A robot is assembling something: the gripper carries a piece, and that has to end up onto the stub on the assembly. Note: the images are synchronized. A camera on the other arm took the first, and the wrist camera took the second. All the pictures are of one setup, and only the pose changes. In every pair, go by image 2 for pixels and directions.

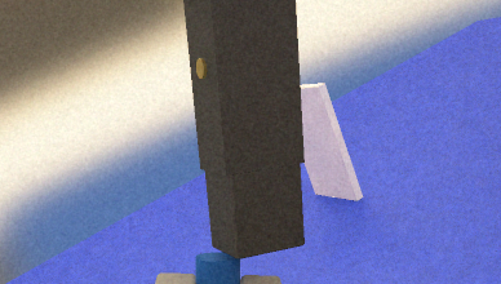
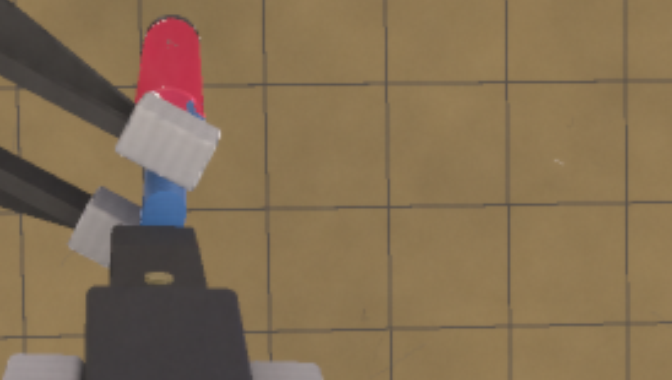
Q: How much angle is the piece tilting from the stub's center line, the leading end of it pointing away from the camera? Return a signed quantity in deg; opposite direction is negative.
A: 5
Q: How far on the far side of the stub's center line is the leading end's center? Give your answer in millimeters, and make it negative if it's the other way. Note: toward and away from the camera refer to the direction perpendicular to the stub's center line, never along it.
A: 9.0
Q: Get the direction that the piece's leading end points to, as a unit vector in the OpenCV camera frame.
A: [-0.04, -0.35, 0.93]

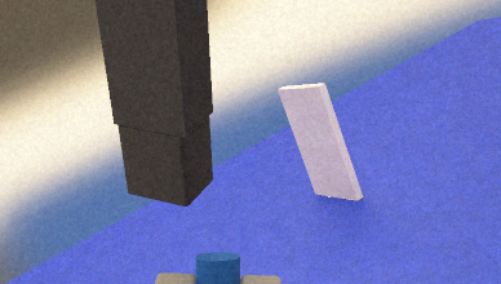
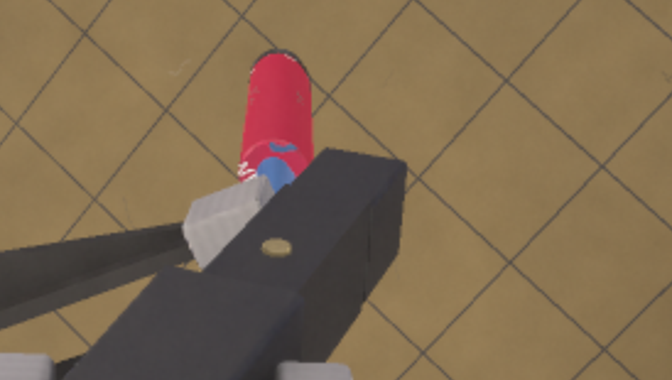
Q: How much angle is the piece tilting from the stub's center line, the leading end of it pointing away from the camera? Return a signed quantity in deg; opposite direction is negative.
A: -5
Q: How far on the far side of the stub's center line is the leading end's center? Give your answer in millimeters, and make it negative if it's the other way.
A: -17.4
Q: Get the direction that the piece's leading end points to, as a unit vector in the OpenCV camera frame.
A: [0.41, -0.51, 0.76]
